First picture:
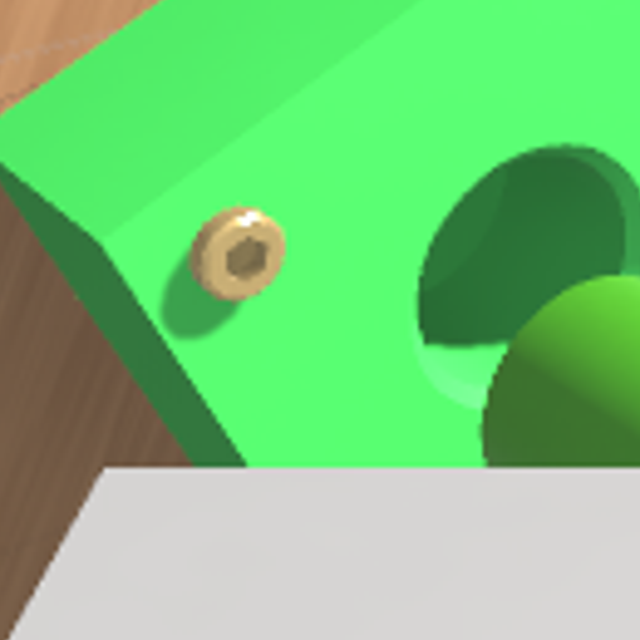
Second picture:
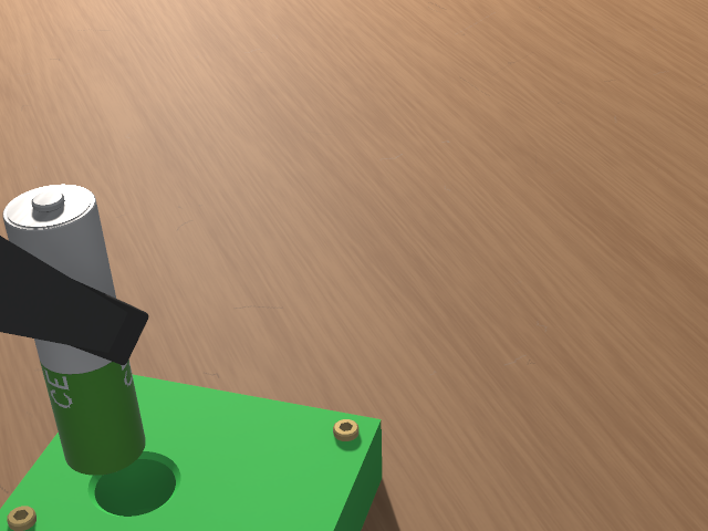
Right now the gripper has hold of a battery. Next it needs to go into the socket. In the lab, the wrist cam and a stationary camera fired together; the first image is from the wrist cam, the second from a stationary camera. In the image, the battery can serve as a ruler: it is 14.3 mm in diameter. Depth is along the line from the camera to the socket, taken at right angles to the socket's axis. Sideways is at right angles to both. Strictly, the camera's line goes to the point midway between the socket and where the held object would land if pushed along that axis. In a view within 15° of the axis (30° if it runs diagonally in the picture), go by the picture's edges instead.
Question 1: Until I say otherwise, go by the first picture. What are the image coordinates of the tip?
(586, 393)

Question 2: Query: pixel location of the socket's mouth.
(534, 278)

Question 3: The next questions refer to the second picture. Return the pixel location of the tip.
(105, 449)

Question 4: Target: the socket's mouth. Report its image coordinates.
(134, 482)

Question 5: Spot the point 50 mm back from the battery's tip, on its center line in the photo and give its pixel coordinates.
(49, 205)

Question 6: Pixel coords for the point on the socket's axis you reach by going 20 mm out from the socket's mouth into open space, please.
(119, 400)

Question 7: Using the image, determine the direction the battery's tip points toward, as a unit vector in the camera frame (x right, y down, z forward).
[0.06, 0.84, 0.54]

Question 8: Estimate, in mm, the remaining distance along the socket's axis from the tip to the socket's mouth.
12.1 mm

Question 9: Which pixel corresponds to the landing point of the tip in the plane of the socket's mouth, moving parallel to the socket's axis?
(115, 498)

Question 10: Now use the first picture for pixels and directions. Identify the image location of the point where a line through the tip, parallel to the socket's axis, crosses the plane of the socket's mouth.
(464, 308)

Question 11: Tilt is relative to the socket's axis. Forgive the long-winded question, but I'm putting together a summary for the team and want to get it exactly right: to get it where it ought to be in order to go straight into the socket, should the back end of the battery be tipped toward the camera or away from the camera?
Away

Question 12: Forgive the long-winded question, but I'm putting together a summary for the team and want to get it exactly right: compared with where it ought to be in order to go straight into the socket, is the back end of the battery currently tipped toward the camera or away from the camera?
Toward

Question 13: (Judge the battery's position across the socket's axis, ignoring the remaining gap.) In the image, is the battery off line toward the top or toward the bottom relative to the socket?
Toward the bottom

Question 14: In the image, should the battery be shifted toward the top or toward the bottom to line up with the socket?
Toward the top

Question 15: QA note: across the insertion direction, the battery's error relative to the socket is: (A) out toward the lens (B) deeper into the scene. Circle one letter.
A

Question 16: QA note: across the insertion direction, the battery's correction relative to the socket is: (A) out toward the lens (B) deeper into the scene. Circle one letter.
B
